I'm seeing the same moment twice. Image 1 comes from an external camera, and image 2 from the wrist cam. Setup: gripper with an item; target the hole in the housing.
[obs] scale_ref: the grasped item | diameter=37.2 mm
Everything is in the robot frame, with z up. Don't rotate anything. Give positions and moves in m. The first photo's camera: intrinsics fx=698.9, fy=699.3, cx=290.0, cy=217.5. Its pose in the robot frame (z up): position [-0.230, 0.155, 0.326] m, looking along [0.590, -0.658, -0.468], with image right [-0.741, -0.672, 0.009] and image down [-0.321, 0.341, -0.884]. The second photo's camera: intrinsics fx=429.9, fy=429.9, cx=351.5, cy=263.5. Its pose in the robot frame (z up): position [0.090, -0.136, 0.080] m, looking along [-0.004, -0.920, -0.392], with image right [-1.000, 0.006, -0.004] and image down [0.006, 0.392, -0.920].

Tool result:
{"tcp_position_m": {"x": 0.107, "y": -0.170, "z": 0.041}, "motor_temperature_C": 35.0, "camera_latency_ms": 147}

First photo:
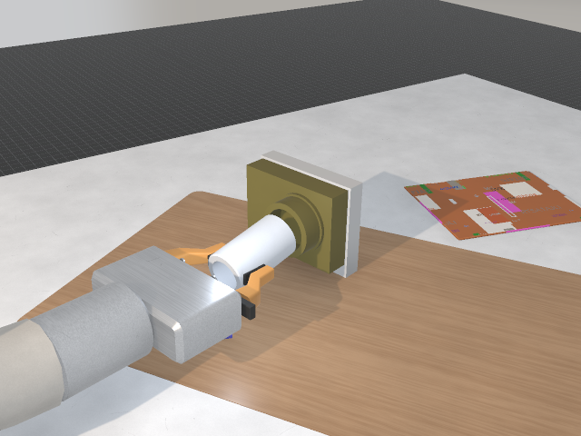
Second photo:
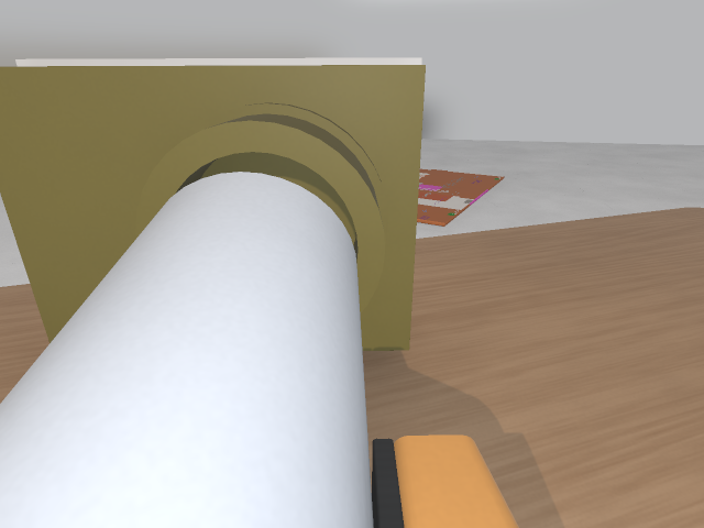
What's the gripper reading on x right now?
0.107 m
